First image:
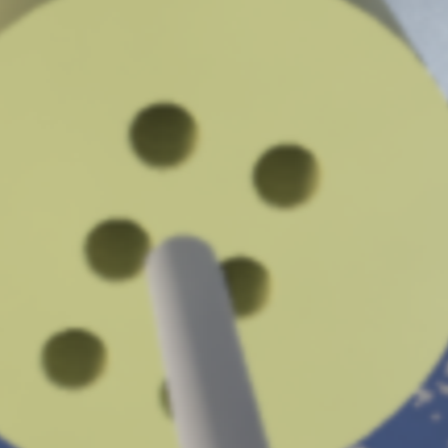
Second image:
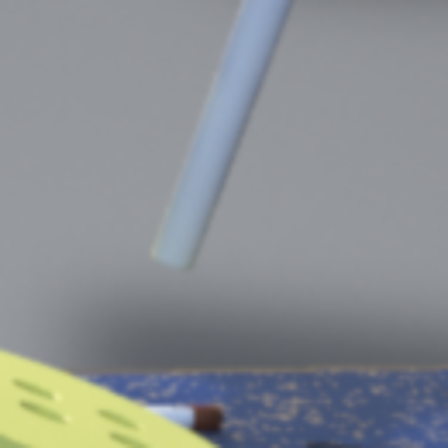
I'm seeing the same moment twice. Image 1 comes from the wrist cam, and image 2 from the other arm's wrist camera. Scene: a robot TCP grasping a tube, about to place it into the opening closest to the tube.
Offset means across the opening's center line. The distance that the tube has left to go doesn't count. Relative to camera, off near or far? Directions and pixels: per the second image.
Near
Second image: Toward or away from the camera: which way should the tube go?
Away from the camera
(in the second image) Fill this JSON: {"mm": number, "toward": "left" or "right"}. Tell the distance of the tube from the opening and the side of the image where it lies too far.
{"mm": 3, "toward": "left"}
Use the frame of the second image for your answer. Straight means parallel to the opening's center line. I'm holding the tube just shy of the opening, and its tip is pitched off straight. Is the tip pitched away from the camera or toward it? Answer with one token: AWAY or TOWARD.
AWAY
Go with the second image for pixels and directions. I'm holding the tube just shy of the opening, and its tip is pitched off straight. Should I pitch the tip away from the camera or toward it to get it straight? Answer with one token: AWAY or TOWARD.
TOWARD
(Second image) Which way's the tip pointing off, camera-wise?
Away from the camera.
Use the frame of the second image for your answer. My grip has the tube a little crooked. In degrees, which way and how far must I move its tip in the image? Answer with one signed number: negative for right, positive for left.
2°
